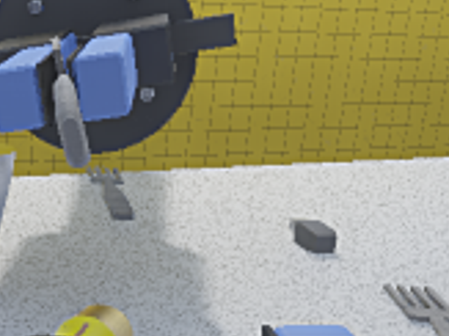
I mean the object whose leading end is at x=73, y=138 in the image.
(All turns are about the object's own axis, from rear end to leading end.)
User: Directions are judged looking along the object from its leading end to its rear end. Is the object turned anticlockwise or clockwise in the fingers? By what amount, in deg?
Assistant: Anticlockwise, 4°
